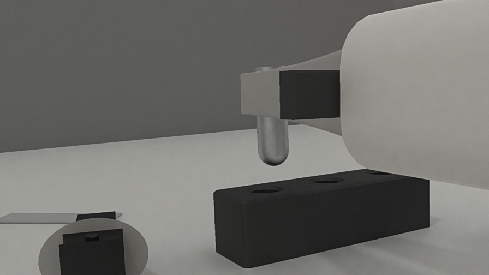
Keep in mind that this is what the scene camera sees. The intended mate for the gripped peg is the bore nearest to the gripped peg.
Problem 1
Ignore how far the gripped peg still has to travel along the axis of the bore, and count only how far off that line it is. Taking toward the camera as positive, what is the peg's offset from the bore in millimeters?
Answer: 7.3 mm
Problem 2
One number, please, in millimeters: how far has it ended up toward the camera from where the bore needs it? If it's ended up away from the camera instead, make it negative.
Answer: +7.3 mm
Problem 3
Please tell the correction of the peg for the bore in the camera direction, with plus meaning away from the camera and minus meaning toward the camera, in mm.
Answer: +7.3 mm
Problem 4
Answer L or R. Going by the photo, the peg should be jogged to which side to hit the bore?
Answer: L
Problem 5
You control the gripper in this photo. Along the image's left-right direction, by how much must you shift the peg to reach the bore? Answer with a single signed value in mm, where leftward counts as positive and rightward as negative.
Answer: +4.2 mm
